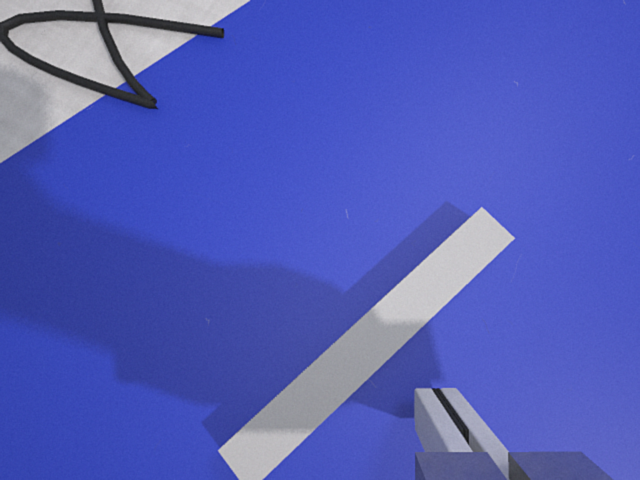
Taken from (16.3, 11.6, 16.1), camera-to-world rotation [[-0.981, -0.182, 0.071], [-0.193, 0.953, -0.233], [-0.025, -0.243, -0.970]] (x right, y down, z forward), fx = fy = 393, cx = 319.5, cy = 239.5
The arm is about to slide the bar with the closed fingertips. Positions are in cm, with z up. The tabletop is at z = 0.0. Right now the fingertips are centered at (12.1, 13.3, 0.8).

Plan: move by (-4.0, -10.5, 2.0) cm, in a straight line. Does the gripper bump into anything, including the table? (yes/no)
no

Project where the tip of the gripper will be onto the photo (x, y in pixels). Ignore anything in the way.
(593, 139)

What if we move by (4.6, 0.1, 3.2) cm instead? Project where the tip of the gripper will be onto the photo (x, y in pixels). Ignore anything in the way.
(303, 398)

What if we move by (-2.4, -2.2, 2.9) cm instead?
(549, 365)

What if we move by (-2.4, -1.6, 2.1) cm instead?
(535, 383)
